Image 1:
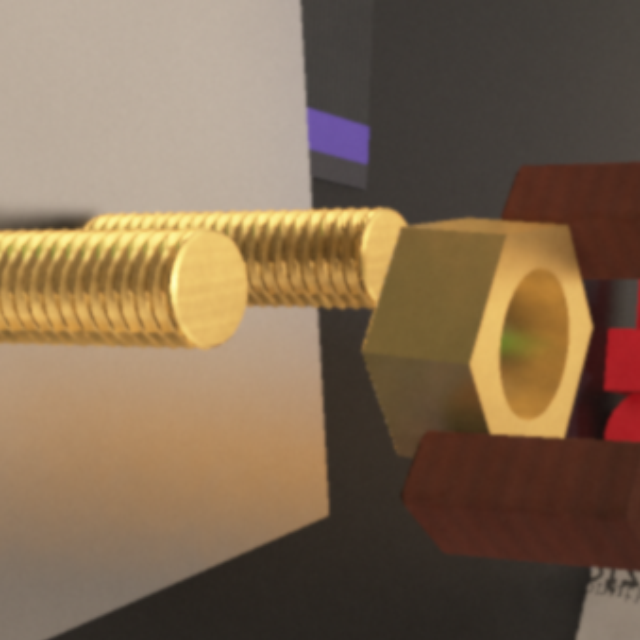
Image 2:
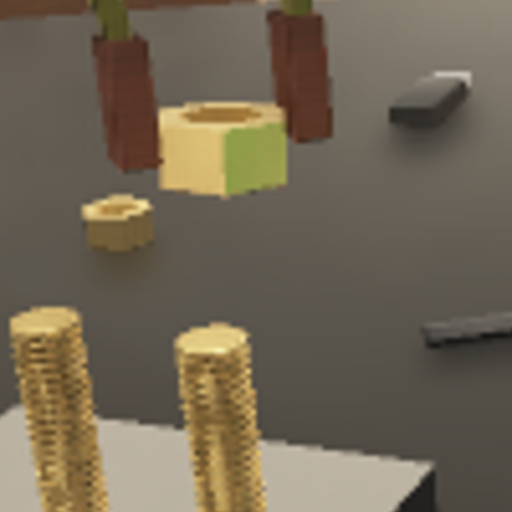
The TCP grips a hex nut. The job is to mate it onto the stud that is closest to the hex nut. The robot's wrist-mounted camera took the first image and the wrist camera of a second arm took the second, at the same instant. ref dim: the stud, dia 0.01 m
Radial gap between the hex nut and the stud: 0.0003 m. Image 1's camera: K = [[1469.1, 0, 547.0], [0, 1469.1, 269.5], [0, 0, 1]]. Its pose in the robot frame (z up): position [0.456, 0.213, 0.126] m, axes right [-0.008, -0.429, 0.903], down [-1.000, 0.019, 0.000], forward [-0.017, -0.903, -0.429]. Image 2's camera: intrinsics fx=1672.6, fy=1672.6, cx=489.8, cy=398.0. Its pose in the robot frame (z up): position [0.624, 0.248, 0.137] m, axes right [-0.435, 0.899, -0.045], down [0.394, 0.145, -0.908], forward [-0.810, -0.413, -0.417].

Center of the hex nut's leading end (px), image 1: (430, 332)
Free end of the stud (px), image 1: (213, 288)
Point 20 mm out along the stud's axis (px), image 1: (429, 289)
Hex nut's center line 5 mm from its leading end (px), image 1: (491, 339)
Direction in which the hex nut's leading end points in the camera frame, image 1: [-0.89, -0.07, 0.44]
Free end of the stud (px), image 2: (210, 338)
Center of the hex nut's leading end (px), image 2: (225, 179)
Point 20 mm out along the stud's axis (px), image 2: (193, 198)
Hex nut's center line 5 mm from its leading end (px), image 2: (223, 141)
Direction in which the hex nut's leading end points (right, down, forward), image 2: [-0.01, 0.93, 0.36]
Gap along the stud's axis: 22.0 mm
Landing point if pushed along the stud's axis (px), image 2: (242, 333)
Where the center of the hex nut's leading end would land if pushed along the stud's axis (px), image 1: (187, 327)
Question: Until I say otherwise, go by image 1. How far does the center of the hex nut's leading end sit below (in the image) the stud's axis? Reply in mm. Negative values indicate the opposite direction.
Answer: 3.1
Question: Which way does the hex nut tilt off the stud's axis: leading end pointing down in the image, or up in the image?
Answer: Up
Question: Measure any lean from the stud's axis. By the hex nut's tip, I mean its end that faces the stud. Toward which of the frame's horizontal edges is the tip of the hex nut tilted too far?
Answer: Toward the top edge
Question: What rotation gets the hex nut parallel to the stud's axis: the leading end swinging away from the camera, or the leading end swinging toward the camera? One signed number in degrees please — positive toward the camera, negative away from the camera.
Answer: 1
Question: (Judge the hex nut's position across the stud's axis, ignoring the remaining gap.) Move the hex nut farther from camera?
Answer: Yes
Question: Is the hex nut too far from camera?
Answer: No
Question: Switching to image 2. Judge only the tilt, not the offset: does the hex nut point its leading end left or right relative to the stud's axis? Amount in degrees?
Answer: Left, 3 degrees
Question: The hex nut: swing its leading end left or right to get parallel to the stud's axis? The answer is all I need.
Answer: Right
